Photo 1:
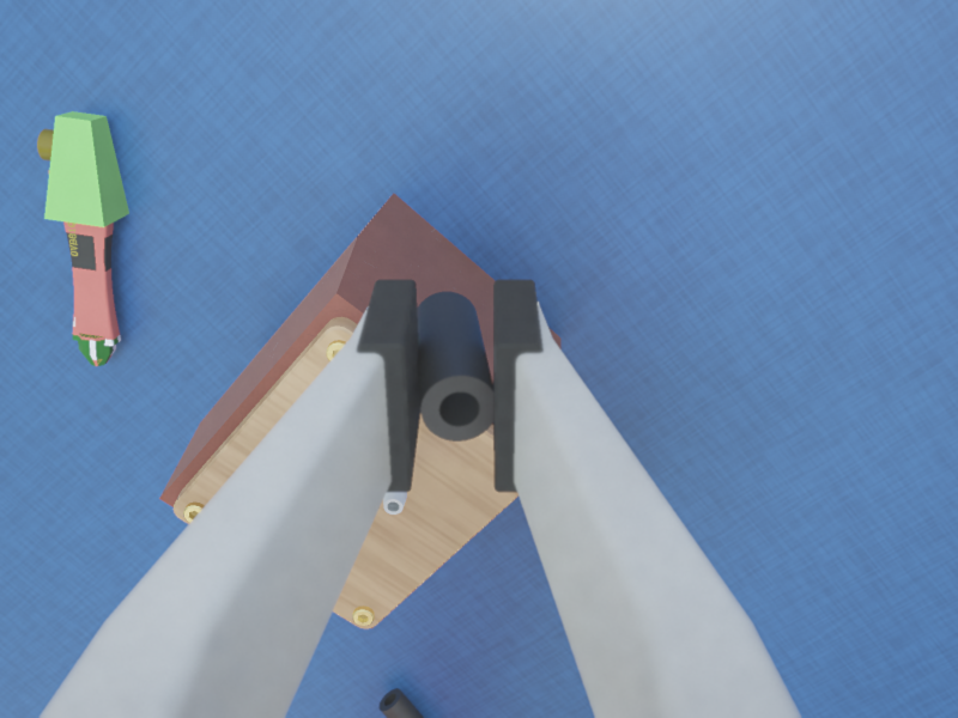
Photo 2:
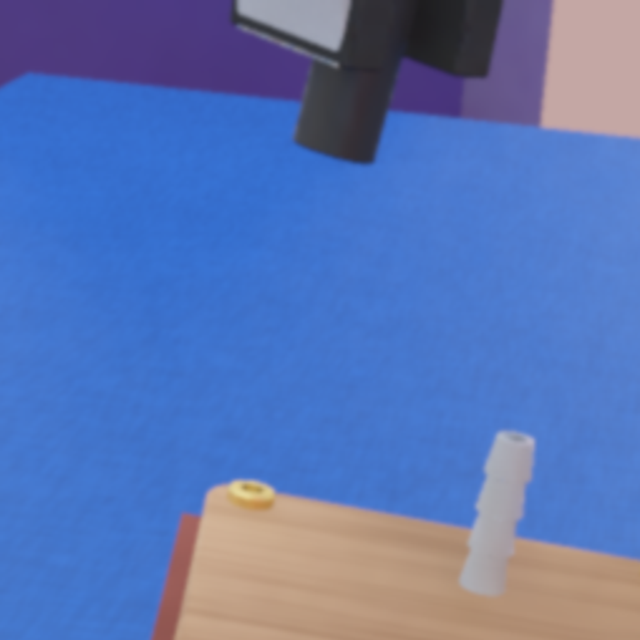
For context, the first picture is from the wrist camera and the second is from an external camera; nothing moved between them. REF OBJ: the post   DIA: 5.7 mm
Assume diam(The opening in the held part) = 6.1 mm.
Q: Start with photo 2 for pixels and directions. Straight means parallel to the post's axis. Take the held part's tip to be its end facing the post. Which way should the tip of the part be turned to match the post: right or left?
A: Right
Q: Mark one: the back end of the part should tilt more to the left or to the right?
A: left
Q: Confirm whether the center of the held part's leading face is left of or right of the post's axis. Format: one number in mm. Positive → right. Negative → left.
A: -29.5
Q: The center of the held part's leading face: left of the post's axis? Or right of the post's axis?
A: Left
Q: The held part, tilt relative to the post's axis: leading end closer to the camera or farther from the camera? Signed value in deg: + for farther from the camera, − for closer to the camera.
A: -4
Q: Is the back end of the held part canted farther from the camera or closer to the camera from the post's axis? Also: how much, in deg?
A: 4° farther
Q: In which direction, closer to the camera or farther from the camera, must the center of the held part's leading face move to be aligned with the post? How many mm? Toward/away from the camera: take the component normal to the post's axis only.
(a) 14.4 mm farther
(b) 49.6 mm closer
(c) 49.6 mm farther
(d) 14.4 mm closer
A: b
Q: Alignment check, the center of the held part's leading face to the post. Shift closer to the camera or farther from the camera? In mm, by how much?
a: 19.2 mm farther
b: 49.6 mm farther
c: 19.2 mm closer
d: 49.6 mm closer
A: d
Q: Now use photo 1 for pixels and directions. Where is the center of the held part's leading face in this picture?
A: x=445, y=319
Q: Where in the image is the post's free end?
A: x=393, y=506
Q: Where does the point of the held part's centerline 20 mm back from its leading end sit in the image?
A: x=454, y=373
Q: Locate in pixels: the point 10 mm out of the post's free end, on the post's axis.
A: x=389, y=535
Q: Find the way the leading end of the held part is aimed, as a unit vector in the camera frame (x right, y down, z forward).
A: [-0.11, -0.47, 0.88]
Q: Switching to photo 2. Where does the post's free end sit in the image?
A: x=516, y=438
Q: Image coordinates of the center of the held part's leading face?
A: x=333, y=152
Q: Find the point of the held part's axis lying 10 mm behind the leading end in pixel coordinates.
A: x=352, y=77
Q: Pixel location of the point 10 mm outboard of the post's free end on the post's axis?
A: x=534, y=356
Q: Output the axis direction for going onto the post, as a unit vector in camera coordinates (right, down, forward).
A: [-0.20, 0.88, 0.44]
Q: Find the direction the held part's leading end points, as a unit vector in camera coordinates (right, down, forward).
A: [-0.27, 0.89, 0.37]
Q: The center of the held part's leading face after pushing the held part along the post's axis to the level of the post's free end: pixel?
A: x=309, y=286
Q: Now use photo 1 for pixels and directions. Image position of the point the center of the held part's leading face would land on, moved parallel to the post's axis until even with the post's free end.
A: x=449, y=279
